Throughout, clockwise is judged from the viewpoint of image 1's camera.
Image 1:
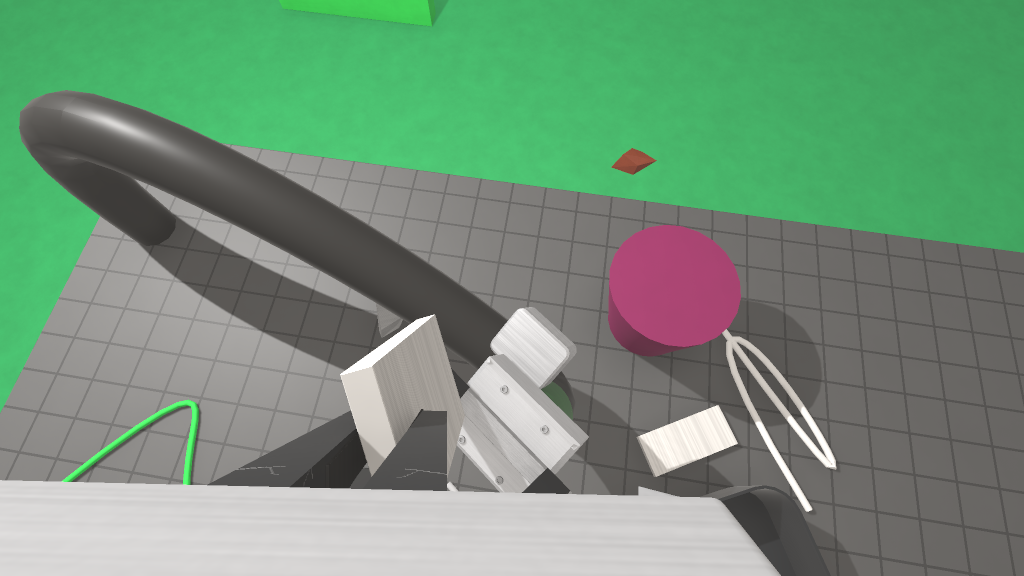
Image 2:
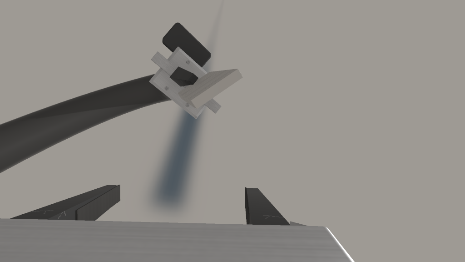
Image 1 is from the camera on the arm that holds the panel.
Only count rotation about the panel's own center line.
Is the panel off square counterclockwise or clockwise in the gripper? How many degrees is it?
17° counterclockwise

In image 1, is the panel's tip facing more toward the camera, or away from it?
away

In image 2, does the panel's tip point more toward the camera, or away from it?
toward

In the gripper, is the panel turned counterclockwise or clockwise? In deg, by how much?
17° counterclockwise
